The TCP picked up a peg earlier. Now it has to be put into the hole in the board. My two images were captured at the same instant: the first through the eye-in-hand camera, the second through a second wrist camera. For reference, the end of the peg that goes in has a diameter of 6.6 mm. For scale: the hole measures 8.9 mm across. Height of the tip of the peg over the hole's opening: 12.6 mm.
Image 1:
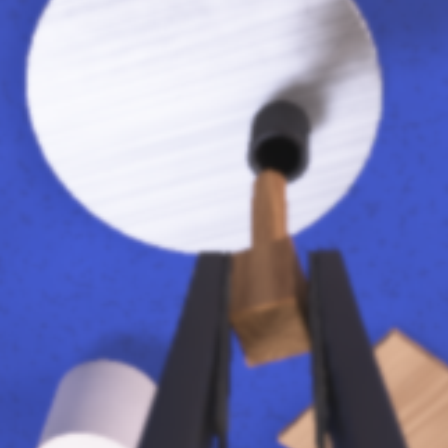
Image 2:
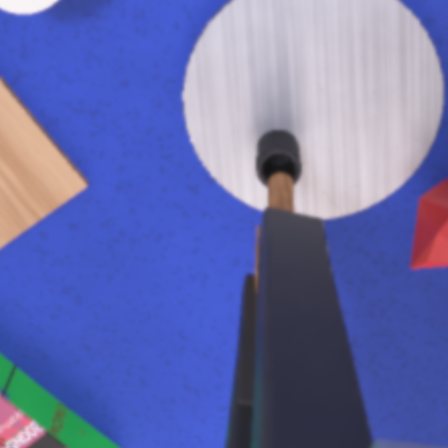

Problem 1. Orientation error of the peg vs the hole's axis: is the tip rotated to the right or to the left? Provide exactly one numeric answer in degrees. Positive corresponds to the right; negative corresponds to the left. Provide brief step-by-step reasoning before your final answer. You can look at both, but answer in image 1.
Tip at (269, 187)
30 mm back along its center line: (270, 269)
If it were straight, that would be at (260, 268)
The difference has a component of 9.2 px to the right
At about 6.13 px/mm, that's 9.2 / 6.13 = 1.5 mm
Its back end leans asin(1.5 / 30) = 3° that way, so its tip points to the left
So: -3
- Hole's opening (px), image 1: (278, 158)
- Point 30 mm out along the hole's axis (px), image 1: (271, 231)
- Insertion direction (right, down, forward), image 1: [0.05, -0.29, 0.96]
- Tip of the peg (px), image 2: (280, 184)
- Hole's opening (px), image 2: (279, 170)
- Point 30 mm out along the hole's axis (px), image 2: (281, 219)
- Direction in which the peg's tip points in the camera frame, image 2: [0.00, -0.30, 0.95]
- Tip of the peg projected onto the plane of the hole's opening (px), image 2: (279, 165)
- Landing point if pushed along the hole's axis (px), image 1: (271, 158)
